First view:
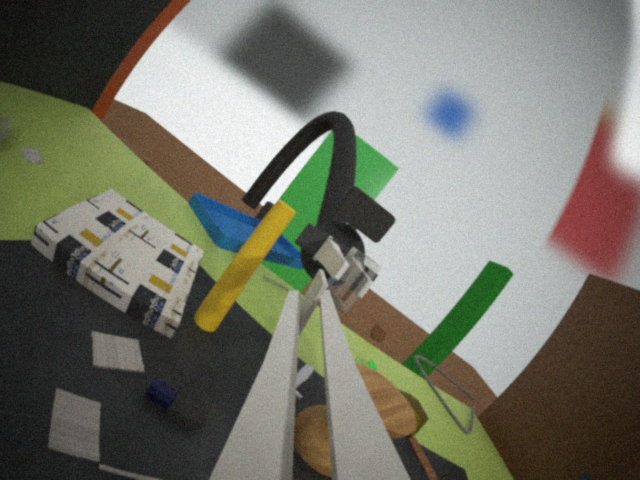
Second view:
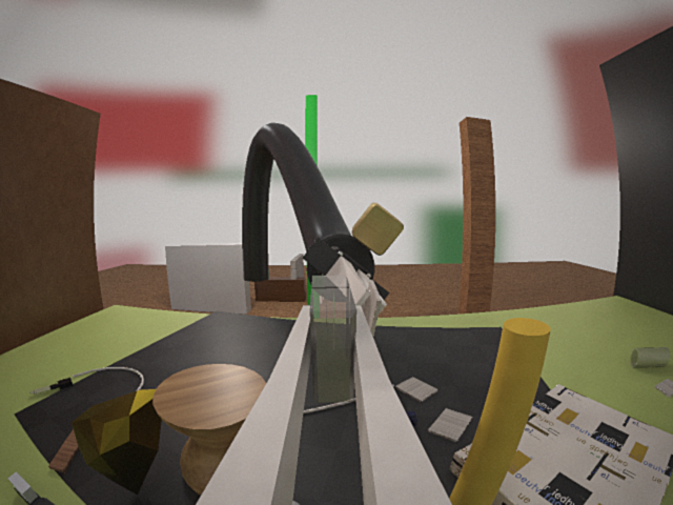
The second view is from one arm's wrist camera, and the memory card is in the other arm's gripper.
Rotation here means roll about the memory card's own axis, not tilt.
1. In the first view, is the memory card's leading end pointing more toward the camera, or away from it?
Away

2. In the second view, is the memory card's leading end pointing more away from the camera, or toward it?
Toward

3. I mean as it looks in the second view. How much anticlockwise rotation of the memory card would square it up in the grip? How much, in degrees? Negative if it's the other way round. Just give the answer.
-30
